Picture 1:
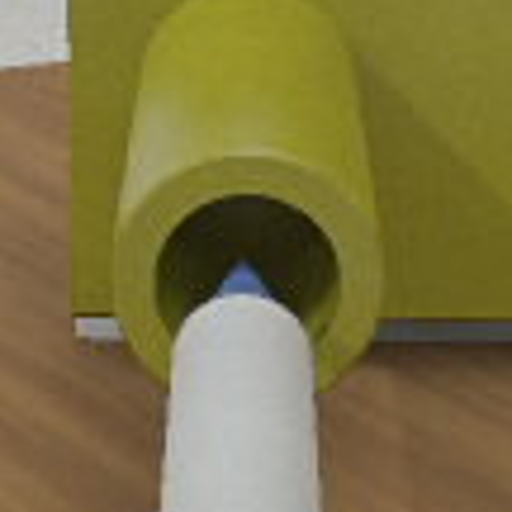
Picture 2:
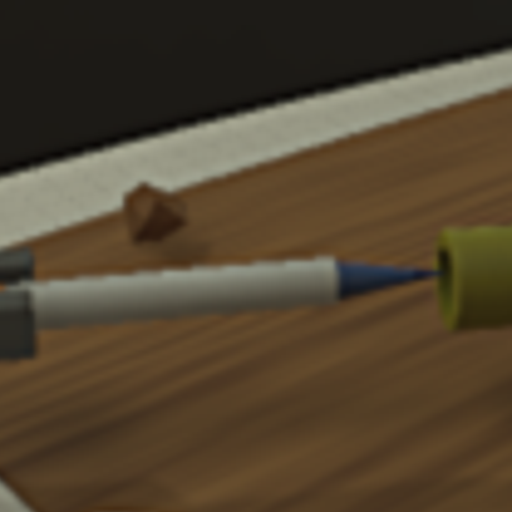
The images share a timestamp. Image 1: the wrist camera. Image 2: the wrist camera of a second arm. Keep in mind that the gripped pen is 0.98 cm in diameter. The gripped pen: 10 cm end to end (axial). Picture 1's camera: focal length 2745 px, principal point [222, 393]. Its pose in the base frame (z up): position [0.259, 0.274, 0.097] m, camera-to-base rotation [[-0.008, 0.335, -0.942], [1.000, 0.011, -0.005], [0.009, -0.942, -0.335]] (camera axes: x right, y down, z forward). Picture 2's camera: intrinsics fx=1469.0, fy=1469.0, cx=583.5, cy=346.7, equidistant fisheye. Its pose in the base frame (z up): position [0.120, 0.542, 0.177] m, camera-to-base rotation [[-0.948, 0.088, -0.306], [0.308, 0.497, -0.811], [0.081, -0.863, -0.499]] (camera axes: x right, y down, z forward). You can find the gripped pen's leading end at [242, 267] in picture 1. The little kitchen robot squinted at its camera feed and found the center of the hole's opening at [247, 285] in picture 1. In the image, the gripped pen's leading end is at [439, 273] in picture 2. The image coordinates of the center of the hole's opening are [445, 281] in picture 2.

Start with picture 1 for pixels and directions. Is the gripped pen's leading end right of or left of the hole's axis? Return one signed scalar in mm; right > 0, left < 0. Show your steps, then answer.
Leading end at [242, 267], hole at [247, 285]
Gap along the axis ≈ 1.4 mm
Pushed straight in, it lands at [242, 262]
Its miss has a component of 4.6 px left
Scale that way ≈ 12.67 px/mm
Offset = 4.6 / 12.67 = 0.4 mm
Answer: -0.4
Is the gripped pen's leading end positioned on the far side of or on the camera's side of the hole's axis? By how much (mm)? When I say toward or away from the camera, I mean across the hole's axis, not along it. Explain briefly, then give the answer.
Picture 1: leading end at [242, 267], hole at [247, 285]
Picture 2: leading end at [439, 273], hole at [445, 281]
Let g be the gap along the axis, d the offset away from picture 1's camera, and s the offset to the right in picture 1
s ≈ -0.4 mm
In picture 1 it looks -1.4 mm out along the axis: 0.3 g + 0.95 d = -1.4
In picture 2 it looks 1.2 mm out along the axis: 0.98 g + 0.1 d - 0.19 s = 1.2
Solving: g = 1.3 mm, d = -1.9 mm
Answer: 1.9 mm to the camera's side
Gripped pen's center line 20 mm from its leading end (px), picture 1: [242, 349]
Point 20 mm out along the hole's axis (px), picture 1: [247, 367]
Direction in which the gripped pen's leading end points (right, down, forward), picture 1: [0.01, -0.34, 0.94]
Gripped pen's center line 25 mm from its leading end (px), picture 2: [322, 282]
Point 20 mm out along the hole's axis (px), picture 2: [352, 289]
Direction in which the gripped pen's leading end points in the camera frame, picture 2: [0.95, -0.09, 0.30]
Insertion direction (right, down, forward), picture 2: [0.95, -0.09, 0.31]
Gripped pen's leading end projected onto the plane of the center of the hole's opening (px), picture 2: [445, 273]
